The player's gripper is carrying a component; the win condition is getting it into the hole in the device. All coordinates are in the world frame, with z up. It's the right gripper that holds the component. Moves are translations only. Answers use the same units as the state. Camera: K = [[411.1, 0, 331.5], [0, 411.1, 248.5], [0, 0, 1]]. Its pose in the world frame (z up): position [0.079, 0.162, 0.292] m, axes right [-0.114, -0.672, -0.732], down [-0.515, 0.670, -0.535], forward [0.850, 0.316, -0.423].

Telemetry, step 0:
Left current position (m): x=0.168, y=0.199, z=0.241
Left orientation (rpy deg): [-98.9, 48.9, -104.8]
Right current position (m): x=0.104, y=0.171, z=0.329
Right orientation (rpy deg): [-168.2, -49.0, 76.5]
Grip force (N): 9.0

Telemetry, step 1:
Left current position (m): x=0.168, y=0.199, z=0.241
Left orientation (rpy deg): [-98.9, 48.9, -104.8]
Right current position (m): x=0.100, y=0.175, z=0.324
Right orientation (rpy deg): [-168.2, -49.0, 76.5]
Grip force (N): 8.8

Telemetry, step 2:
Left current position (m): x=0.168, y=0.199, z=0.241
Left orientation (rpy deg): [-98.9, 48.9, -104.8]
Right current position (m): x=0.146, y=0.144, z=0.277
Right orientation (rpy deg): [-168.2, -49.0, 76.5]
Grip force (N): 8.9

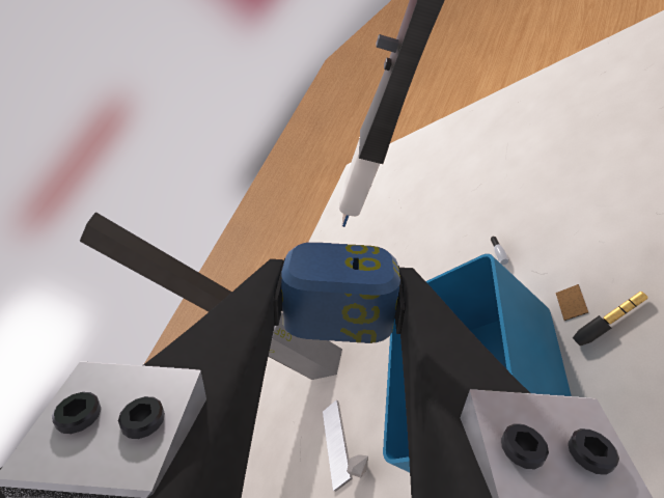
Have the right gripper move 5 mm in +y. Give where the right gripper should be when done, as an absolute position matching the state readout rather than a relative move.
x=0.146, y=0.149, z=0.277

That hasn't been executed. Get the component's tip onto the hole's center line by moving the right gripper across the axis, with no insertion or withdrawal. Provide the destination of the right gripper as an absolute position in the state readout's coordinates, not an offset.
x=0.144, y=0.142, z=0.275
